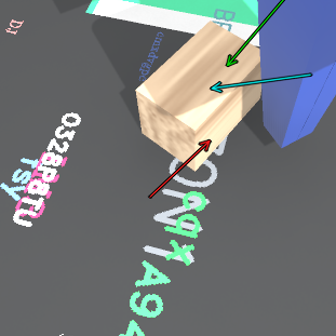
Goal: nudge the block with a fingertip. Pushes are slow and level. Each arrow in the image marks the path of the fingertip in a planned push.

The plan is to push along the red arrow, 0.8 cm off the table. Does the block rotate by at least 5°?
Yes.
